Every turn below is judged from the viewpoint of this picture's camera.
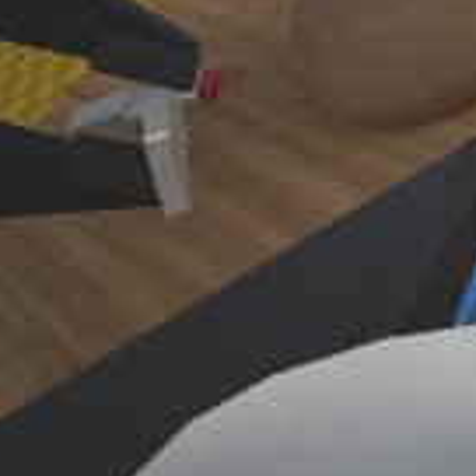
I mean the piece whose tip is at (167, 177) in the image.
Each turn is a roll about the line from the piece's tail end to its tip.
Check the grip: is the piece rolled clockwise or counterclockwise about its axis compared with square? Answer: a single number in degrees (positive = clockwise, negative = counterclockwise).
-26
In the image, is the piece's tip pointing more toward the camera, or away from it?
toward
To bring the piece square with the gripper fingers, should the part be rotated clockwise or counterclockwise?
clockwise
